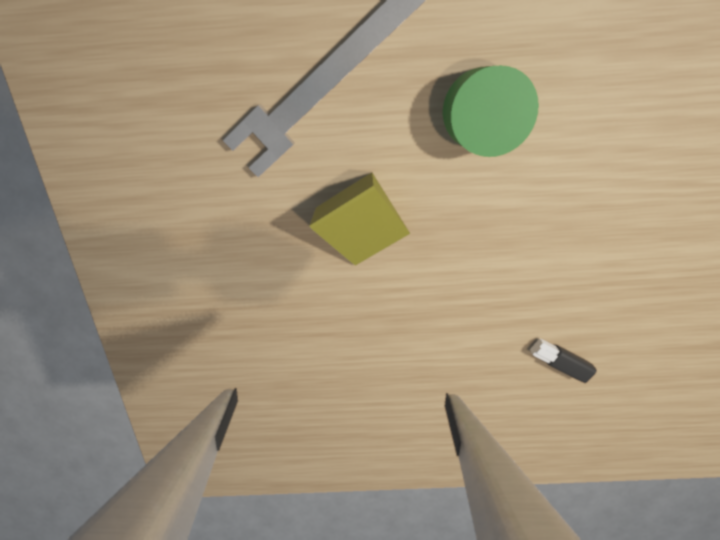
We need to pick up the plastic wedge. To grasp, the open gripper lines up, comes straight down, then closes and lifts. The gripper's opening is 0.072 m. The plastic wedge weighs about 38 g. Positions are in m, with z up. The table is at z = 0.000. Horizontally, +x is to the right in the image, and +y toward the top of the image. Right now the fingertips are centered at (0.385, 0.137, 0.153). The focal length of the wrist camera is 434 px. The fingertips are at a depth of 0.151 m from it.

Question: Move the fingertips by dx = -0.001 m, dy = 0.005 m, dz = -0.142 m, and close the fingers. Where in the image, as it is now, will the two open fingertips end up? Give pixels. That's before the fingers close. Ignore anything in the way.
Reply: (293, 239) and (405, 242)

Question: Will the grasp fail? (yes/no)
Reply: yes
